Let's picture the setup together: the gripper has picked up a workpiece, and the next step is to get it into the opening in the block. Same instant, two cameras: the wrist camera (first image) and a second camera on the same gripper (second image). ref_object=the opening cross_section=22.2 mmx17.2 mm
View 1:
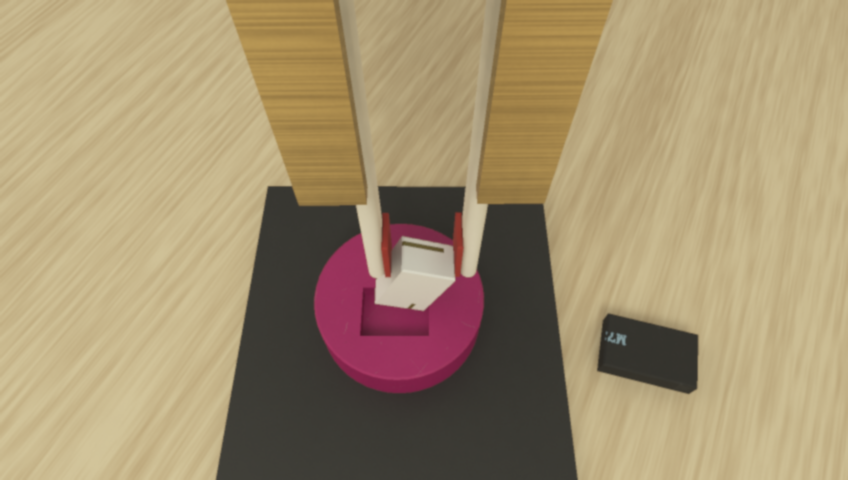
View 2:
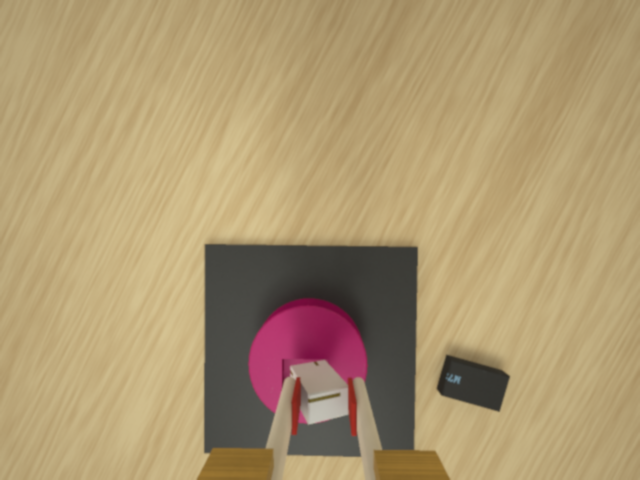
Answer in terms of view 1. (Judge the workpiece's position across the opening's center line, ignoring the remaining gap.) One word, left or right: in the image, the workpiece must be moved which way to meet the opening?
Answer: left
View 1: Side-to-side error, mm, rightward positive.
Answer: 2.0 mm
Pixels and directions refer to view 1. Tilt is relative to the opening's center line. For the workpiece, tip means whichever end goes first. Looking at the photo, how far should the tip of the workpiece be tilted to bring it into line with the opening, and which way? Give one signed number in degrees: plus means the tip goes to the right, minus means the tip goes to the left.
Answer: 22°
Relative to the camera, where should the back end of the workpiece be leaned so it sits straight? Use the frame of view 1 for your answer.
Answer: Away from the camera
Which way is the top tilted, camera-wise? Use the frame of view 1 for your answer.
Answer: Toward the camera.
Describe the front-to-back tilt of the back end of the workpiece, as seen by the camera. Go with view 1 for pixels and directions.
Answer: Leaning toward the camera
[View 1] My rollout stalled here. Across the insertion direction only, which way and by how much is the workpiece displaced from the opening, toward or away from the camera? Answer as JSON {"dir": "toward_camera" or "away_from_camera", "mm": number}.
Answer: {"dir": "away_from_camera", "mm": 4.0}
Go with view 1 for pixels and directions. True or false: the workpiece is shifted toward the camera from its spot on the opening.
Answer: False
